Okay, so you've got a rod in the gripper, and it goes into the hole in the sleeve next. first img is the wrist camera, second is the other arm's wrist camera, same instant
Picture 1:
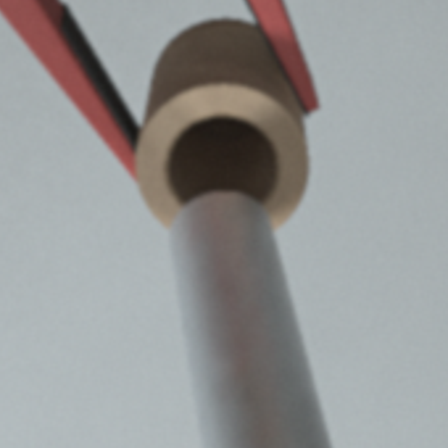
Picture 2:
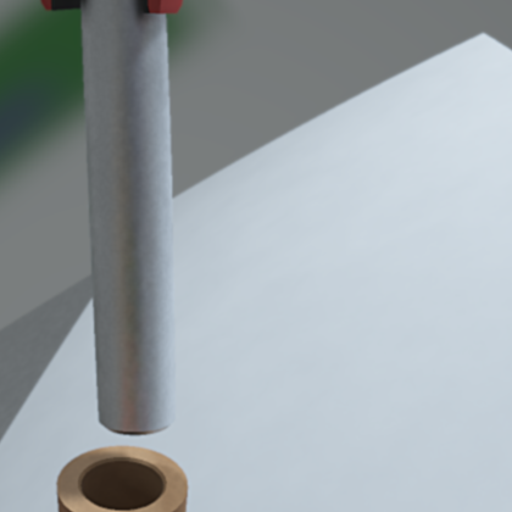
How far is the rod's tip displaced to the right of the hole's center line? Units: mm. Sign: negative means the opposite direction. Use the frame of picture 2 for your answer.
2.5

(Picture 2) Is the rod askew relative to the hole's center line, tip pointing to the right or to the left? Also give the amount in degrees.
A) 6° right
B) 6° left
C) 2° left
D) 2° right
D

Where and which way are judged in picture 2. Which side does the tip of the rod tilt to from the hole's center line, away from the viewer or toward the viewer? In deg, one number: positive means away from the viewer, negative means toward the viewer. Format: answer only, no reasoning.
-12

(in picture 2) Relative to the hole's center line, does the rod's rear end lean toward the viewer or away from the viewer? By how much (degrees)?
away, 12°

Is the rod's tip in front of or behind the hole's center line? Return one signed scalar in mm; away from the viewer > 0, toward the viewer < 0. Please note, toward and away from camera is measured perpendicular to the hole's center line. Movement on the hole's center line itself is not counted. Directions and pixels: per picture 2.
4.8

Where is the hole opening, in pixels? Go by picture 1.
[222, 168]

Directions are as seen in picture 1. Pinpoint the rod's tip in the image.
[219, 231]

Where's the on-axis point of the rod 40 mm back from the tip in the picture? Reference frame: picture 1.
[262, 431]

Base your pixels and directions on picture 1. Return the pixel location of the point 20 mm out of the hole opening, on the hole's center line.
[220, 225]

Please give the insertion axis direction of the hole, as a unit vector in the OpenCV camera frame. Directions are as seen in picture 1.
[-0.05, -0.47, 0.88]

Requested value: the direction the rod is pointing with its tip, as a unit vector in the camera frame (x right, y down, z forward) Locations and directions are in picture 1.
[-0.17, -0.61, 0.78]

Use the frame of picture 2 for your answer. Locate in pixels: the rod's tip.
[137, 424]

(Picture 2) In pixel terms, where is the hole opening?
[122, 482]

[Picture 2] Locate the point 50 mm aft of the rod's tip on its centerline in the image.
[128, 135]

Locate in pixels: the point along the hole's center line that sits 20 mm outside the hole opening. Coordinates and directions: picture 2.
[122, 385]

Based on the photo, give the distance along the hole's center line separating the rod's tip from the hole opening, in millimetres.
9.5 mm

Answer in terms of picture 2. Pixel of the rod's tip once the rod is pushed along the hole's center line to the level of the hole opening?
[136, 467]

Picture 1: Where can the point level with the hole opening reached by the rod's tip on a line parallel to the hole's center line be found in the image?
[220, 204]

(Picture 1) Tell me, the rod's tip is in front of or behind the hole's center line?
behind
